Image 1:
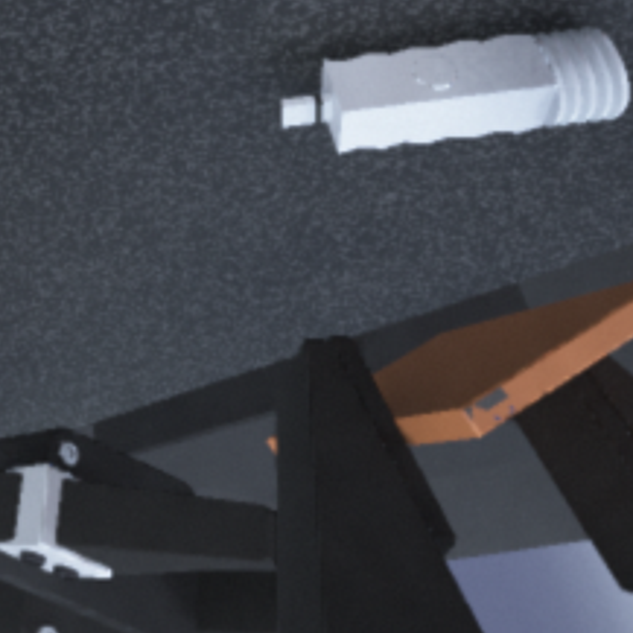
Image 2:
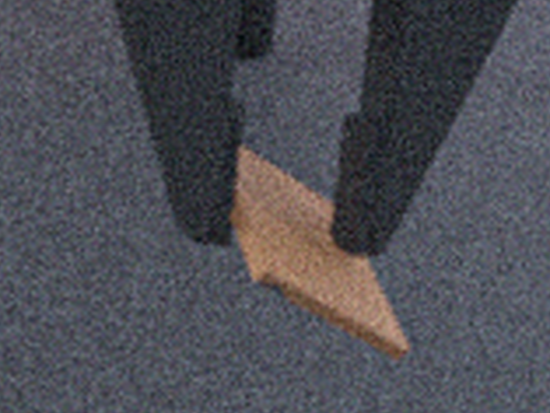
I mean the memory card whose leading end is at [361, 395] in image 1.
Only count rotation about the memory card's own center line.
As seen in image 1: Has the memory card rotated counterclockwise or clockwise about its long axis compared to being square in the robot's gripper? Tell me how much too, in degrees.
26 deg counterclockwise

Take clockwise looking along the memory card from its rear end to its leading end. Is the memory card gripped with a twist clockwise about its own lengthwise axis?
No

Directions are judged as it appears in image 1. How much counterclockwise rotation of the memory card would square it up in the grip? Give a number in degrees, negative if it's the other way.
-26
